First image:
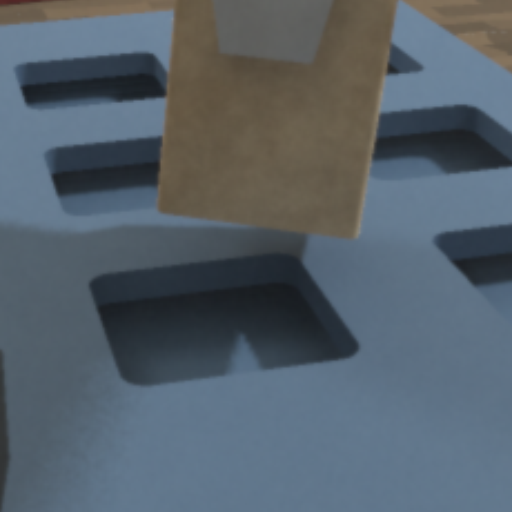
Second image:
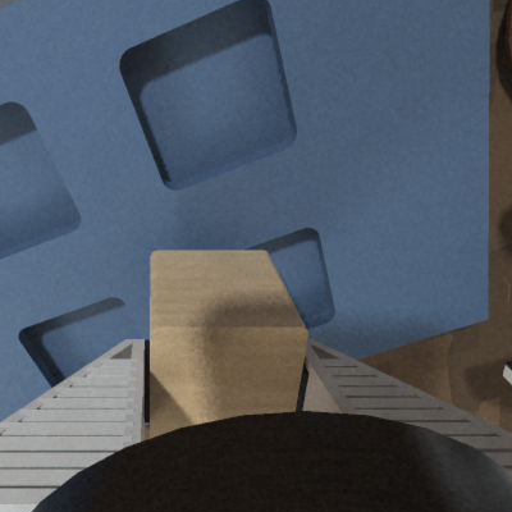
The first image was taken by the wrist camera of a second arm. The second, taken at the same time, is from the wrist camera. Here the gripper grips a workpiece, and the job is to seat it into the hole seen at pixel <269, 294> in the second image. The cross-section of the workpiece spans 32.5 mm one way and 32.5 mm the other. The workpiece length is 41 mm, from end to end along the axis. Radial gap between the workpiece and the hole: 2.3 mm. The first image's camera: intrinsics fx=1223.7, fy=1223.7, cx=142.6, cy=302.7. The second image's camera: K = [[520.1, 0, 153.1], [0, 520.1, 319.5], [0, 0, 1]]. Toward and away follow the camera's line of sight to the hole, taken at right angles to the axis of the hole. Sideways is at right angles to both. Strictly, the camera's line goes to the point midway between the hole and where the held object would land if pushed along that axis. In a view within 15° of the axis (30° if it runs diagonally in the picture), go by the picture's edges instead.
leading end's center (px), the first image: [263, 191]
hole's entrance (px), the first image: [217, 313]
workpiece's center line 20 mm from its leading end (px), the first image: [278, 76]
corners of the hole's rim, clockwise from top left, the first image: [85, 276], [293, 250], [367, 356], [124, 389]
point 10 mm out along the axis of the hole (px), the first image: [216, 257]
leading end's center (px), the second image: [207, 303]
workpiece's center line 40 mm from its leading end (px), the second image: [223, 387]
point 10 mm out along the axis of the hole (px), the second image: [277, 312]
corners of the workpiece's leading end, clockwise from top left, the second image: [150, 250], [270, 250], [258, 350], [150, 350]
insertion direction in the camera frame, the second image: [-0.06, -0.58, 0.81]
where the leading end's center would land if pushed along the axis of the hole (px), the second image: [201, 281]
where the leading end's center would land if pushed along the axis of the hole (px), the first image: [263, 254]
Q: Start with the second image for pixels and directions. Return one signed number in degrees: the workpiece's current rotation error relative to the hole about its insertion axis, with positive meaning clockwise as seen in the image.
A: 21.1
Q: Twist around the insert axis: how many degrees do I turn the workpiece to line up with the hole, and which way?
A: 21.1°, counterclockwise
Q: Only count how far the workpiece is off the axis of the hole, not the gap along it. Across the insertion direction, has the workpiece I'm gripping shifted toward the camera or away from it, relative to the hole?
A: It has shifted toward the camera.
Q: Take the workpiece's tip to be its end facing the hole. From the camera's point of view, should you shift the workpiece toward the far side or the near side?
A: The far side
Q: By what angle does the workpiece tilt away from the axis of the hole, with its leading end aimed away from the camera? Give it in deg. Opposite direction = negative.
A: 6.7
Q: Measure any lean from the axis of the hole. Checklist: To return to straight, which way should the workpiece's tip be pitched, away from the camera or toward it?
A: The tip should be pitched 6.7° toward the camera.
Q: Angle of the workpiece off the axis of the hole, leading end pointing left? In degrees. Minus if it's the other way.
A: -0.8
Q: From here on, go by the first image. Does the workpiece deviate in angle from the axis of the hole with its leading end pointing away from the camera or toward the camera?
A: toward
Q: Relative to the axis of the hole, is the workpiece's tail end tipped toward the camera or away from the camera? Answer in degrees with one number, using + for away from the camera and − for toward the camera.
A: 2.6
